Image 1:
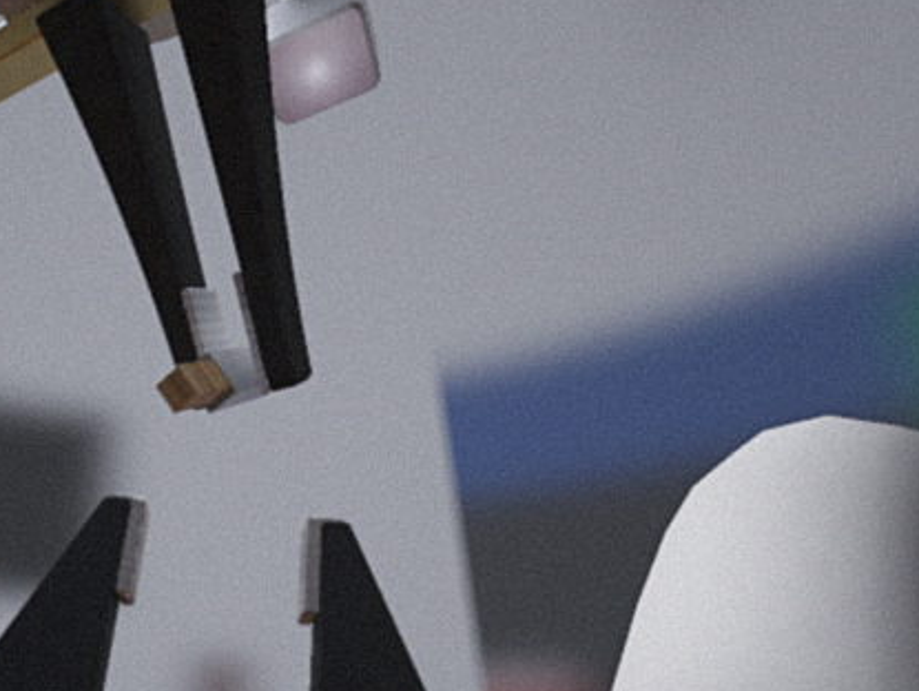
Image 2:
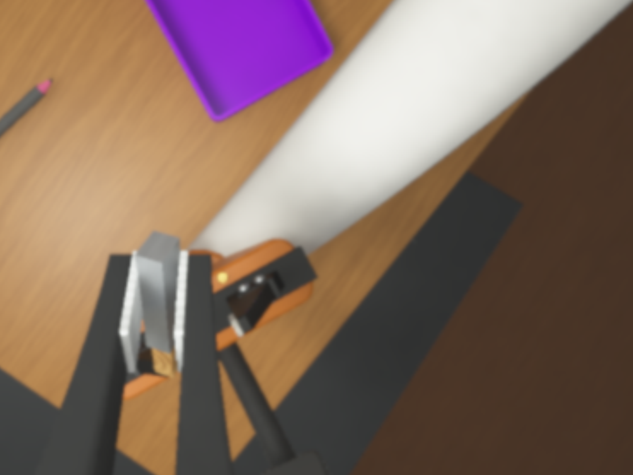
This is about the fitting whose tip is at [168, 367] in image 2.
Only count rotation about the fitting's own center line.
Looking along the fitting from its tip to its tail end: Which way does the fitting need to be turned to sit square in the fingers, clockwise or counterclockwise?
Clockwise
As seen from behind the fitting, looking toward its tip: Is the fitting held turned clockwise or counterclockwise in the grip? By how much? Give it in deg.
Clockwise, 23°
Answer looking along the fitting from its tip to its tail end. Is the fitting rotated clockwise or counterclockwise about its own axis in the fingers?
Counterclockwise
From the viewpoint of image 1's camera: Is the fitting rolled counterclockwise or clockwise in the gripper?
Counterclockwise
